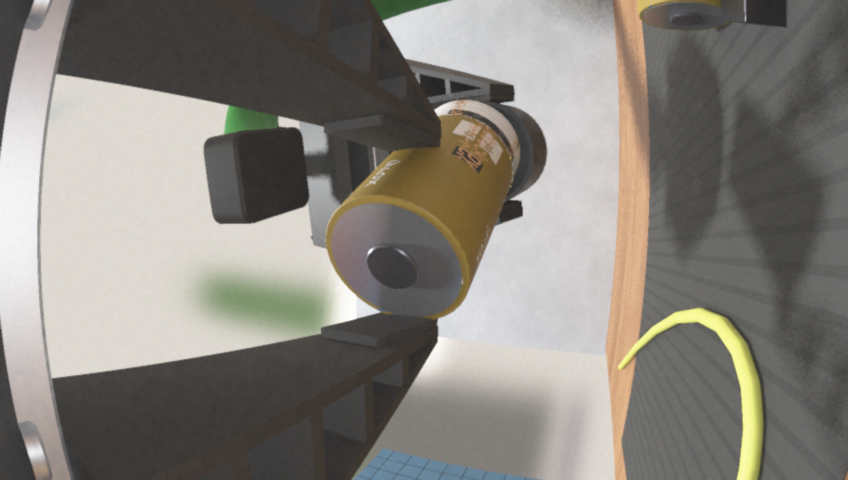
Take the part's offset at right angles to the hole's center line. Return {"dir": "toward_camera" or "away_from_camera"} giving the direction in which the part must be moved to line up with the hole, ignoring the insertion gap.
{"dir": "away_from_camera"}
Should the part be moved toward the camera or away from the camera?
away from the camera
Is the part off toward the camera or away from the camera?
toward the camera
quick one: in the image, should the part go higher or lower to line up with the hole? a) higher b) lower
b
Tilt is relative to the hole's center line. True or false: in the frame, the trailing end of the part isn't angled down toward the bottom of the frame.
False
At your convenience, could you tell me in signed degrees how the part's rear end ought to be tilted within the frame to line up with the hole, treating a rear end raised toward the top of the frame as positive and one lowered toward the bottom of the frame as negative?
+21.0°
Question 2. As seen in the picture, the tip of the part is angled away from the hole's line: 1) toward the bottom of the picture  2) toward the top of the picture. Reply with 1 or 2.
2
